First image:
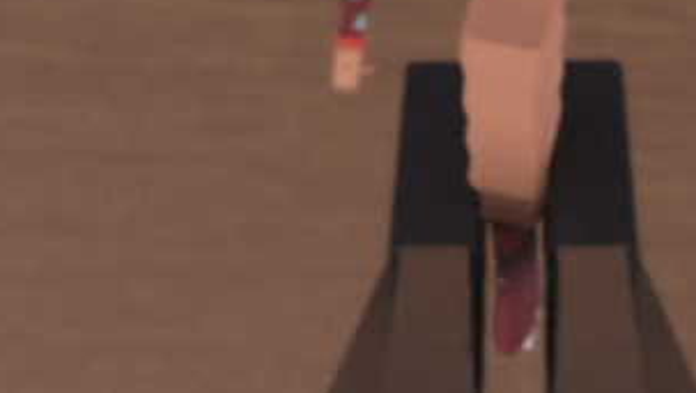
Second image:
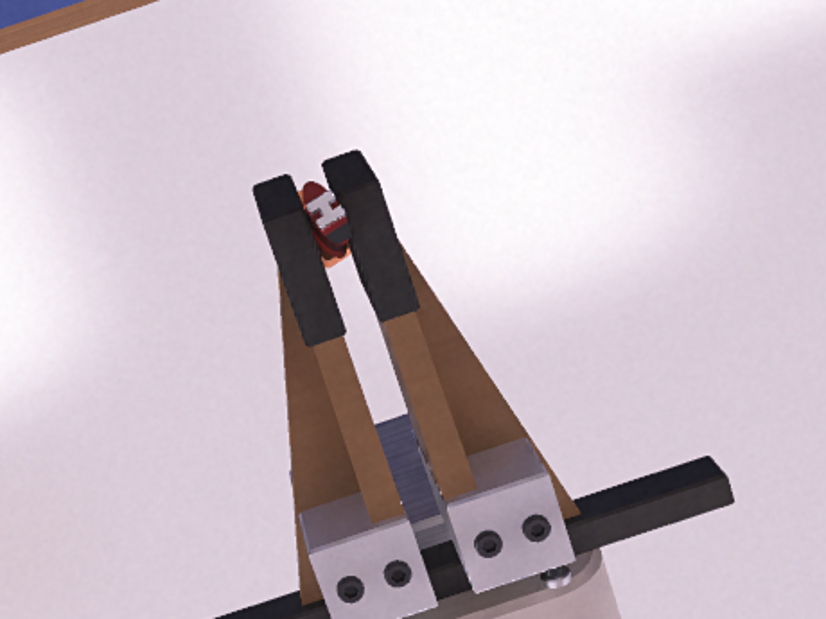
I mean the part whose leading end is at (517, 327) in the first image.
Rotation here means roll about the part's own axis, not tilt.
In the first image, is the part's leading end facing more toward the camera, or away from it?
Away
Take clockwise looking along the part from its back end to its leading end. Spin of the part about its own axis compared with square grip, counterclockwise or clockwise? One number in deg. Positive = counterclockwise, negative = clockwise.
-13
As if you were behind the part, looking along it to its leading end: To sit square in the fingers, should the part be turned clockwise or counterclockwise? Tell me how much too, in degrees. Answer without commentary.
Counterclockwise, 13 degrees
